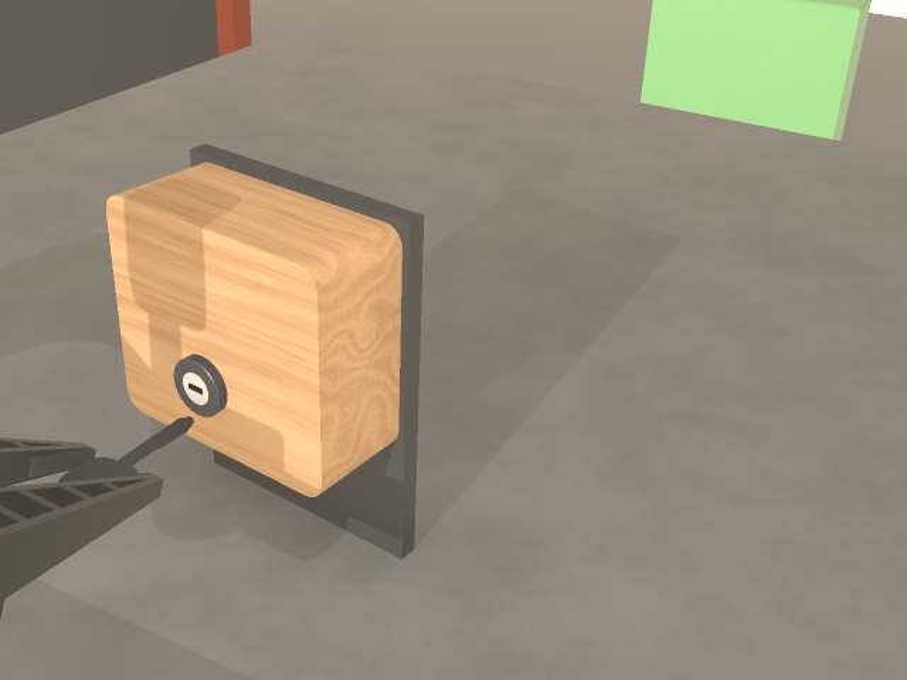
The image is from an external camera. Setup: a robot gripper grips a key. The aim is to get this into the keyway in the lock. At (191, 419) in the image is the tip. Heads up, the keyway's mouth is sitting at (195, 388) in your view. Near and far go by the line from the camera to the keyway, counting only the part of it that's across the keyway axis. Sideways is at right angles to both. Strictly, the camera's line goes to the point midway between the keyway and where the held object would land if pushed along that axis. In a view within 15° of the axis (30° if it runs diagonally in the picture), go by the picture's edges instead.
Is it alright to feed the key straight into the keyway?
Not yet. Tilt the key's back end 4° toward the top of the picture and 4° to the far side, pivoting on its tip. Move the key 9 mm toward the top of the picture and 7 mm to the near side. Then slide it straight in.
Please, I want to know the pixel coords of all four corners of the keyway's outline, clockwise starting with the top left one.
(188, 382), (202, 389), (203, 395), (188, 388)
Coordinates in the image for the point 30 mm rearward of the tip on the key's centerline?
(129, 462)
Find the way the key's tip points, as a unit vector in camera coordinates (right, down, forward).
[0.49, -0.41, 0.77]
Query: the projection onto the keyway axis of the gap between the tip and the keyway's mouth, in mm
3 mm
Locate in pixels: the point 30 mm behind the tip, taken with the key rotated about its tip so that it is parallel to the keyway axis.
(123, 459)
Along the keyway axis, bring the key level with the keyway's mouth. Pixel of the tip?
(198, 415)
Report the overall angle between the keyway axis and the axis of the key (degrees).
6°
